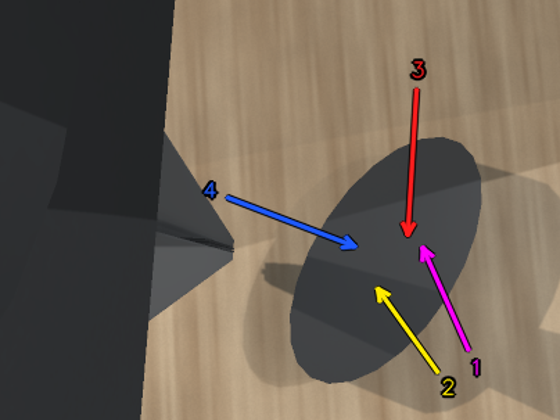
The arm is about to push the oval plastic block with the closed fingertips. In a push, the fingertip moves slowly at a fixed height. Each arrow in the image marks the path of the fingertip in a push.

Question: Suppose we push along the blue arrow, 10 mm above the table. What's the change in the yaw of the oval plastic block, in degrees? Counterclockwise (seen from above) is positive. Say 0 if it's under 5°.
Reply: 0
